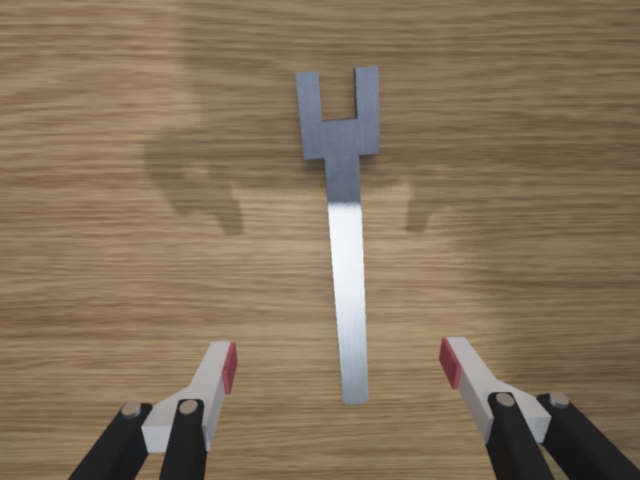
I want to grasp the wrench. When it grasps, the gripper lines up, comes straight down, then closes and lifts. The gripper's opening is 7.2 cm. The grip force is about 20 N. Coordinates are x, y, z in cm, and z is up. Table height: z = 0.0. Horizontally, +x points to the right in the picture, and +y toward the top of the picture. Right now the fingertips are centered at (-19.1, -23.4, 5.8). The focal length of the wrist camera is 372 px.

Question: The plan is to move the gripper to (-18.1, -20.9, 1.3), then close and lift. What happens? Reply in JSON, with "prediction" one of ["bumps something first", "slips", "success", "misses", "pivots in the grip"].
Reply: {"prediction": "misses"}

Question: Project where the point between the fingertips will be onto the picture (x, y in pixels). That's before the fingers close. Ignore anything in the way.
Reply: (353, 235)

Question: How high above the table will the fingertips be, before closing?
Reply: 1.3 cm

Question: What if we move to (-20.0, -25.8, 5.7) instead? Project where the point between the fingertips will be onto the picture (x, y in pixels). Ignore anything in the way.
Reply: (313, 398)

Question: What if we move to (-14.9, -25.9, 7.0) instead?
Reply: (458, 426)

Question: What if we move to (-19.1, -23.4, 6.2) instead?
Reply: (340, 357)

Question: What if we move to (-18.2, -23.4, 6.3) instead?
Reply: (367, 358)
